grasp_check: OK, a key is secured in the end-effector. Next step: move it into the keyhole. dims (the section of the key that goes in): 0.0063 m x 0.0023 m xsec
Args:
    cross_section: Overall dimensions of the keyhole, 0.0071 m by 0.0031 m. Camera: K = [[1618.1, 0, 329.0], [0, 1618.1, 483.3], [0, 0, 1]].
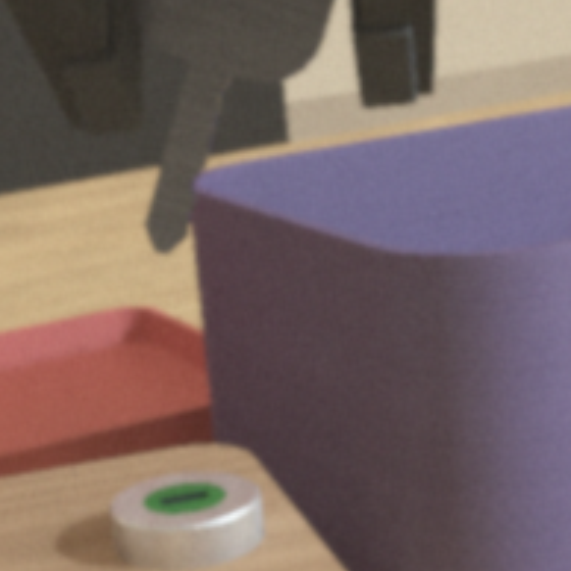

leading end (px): [161, 252]
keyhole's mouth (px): [184, 498]
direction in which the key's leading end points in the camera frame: [-0.30, 0.93, 0.23]
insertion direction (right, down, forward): [0.08, 0.93, 0.36]
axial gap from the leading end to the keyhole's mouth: 36.8 mm
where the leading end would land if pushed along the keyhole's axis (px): [190, 500]
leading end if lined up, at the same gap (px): [155, 251]
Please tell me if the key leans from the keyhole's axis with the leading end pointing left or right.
left
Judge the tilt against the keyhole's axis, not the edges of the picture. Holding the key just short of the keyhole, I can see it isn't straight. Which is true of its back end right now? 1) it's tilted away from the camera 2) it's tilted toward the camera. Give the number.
1
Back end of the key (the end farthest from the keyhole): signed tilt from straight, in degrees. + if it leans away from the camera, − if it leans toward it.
5°
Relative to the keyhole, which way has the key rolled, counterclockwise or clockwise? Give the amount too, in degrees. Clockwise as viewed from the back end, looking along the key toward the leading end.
Unclear from this view: somewhere between 37° clockwise and 7° clockwise. I'd look again from closer, or from another side.
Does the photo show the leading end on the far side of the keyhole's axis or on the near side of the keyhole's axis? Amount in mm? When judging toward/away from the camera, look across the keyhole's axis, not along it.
1.3 mm to the near side
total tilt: 23°
